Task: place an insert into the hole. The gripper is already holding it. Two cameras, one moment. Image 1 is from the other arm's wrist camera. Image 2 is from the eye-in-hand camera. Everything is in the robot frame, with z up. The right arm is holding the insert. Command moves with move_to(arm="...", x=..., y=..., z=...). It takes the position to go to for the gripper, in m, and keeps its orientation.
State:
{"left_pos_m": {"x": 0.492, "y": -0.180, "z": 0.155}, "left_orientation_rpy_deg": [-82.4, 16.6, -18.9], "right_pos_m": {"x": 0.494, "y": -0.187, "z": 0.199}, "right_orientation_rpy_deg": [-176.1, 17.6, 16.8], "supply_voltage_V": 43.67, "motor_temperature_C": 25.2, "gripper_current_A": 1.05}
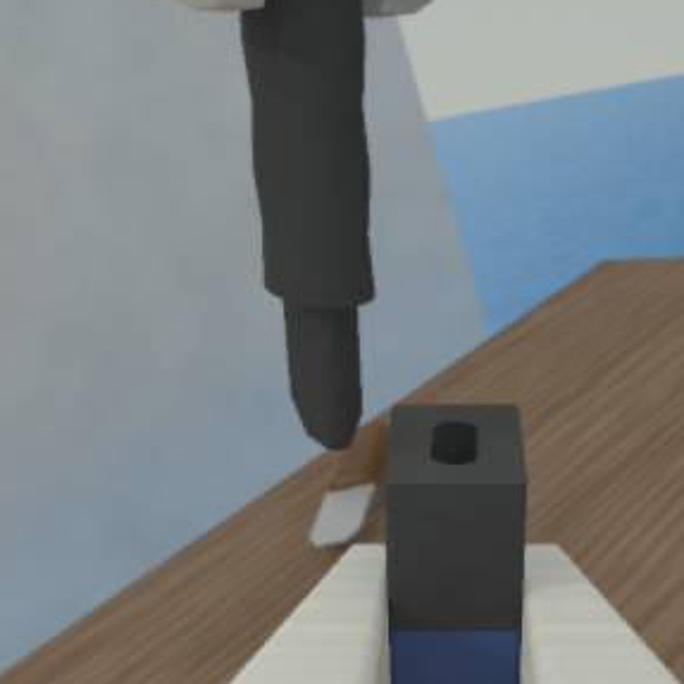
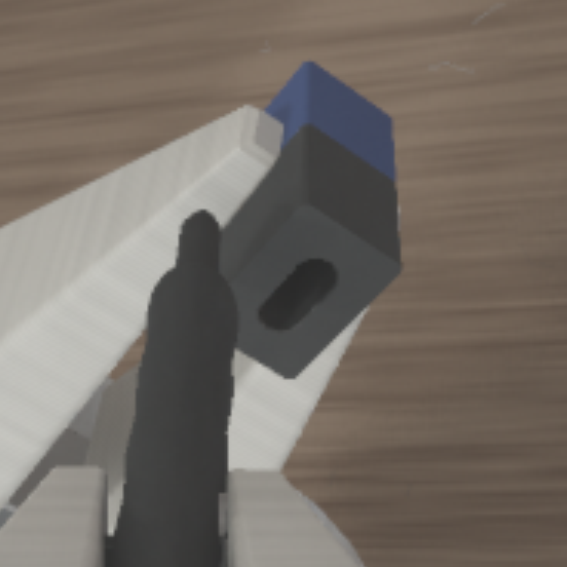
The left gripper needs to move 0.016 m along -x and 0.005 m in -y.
move_to(arm="left", x=0.476, y=-0.185, z=0.155)
